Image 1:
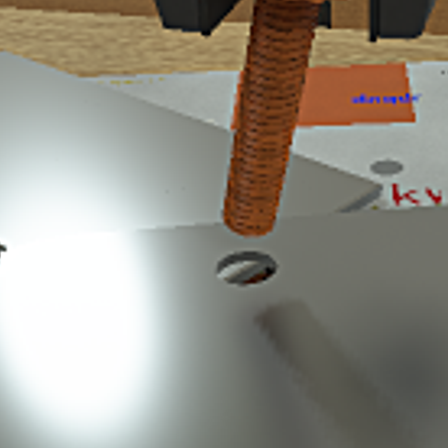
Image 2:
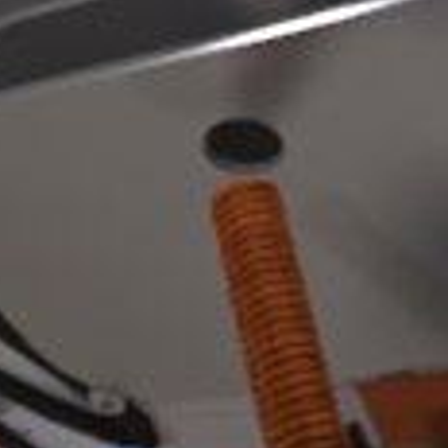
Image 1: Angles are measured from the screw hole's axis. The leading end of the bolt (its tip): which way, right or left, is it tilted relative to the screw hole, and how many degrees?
Left, 11°

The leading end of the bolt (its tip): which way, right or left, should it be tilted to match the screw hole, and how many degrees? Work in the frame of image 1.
Right, 11°

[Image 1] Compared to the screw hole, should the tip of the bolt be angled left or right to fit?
Right.

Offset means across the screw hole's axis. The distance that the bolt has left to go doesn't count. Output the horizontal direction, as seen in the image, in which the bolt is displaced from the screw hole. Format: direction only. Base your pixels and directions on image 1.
right

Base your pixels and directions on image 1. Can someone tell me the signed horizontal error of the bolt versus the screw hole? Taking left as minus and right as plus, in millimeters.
+1.0 mm

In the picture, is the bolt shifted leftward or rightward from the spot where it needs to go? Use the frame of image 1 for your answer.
It's shifted rightward.

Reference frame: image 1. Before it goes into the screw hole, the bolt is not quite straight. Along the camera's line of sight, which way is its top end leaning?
Toward the camera
